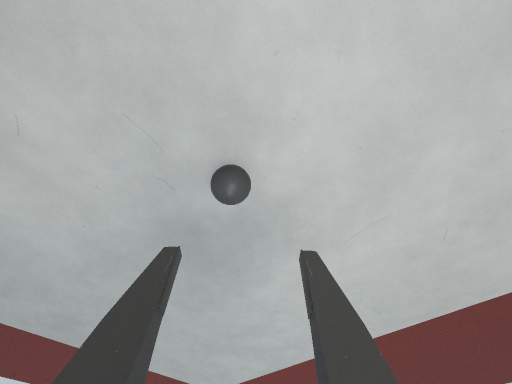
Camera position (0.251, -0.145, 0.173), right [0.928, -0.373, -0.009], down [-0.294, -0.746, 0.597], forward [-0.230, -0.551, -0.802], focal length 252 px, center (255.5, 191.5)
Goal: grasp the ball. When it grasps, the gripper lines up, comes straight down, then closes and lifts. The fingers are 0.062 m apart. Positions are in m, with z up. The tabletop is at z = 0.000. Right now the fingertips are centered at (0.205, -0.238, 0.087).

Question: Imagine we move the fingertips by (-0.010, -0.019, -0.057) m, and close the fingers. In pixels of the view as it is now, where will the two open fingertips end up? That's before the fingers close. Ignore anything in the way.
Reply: (201, 210) and (283, 213)

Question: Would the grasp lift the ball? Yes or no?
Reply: No

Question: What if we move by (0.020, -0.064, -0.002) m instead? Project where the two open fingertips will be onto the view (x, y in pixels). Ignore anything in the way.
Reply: (260, 302) and (355, 304)

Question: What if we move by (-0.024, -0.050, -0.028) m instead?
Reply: (199, 270) and (282, 272)
